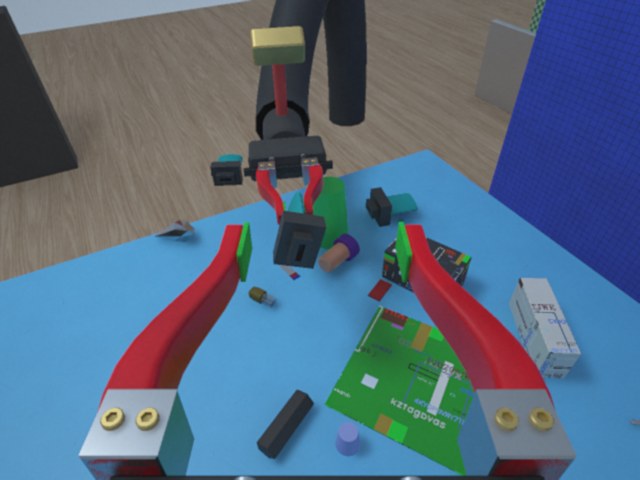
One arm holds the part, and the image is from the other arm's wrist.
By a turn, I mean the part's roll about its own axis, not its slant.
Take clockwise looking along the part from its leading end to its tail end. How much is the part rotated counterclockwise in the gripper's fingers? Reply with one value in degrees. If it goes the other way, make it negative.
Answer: -17
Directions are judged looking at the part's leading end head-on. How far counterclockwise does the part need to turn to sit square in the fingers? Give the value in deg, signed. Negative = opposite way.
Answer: 17
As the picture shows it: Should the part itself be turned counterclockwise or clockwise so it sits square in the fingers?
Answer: counterclockwise
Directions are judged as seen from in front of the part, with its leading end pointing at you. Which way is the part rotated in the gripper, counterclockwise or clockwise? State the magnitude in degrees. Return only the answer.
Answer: clockwise, 17°
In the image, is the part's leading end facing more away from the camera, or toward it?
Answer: toward
